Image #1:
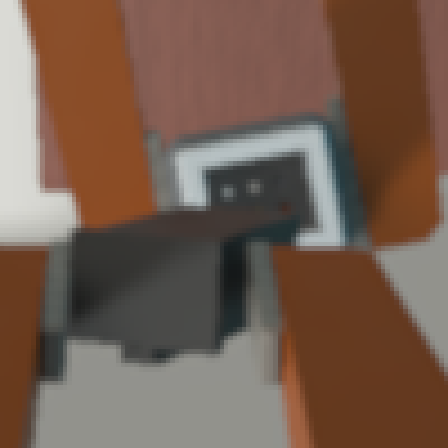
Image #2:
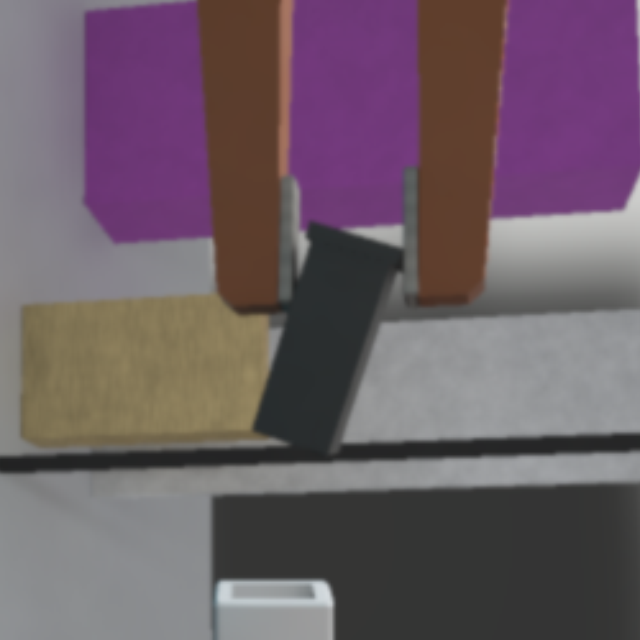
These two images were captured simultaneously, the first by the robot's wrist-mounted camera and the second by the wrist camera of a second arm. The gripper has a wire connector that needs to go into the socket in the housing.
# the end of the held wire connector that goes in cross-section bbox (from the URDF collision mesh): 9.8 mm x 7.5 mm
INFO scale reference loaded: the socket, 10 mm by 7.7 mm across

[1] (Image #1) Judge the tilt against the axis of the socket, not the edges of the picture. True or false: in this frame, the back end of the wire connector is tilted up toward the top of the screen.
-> False
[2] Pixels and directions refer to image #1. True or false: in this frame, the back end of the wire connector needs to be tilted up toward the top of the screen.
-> True
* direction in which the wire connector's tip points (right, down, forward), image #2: [-0.30, 0.94, 0.17]
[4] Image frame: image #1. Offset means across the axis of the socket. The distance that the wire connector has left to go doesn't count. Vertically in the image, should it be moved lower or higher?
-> Higher
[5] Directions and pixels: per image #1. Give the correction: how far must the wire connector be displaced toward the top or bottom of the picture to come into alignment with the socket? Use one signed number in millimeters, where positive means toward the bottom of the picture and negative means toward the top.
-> -4.1 mm
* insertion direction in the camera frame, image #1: [0.04, 0.08, 1.00]
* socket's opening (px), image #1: (261,199)
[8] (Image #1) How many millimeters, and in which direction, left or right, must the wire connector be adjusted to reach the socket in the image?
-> 2.0 mm, right
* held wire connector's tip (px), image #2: (294,443)
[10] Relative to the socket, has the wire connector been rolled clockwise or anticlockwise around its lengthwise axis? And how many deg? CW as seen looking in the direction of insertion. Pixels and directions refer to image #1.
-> clockwise, 14°
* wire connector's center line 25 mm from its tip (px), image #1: (141,291)
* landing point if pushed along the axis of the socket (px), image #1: (240,244)
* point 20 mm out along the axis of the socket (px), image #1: (266,204)
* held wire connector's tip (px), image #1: (242,253)
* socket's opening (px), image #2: (272,591)
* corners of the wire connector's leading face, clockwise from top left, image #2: (250,431), (264,430), (337,455), (327,457)
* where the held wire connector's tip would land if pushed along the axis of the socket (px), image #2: (293,584)
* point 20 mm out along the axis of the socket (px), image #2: (273,425)
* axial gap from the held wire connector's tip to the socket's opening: 17.5 mm
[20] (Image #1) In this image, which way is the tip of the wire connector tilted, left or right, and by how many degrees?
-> Right, 17 degrees
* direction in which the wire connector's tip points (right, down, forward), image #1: [0.34, 0.02, 0.94]
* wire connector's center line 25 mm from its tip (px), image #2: (360,240)
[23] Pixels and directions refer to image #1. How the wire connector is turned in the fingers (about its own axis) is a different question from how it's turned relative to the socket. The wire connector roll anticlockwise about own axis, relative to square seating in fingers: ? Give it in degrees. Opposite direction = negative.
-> -2
